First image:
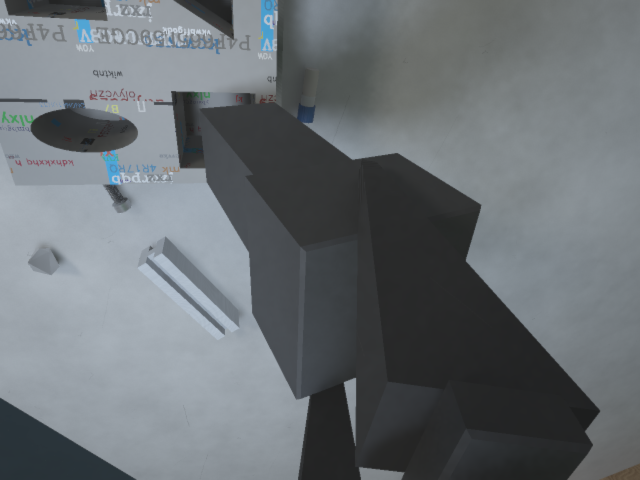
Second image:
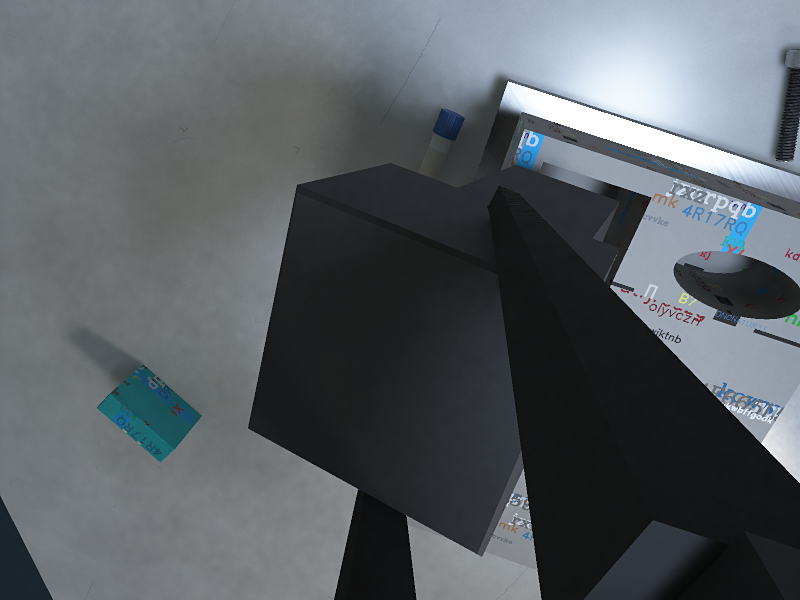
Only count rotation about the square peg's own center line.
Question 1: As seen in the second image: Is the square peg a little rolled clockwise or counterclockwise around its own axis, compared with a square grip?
Counterclockwise
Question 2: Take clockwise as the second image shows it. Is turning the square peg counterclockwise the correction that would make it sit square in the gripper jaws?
No
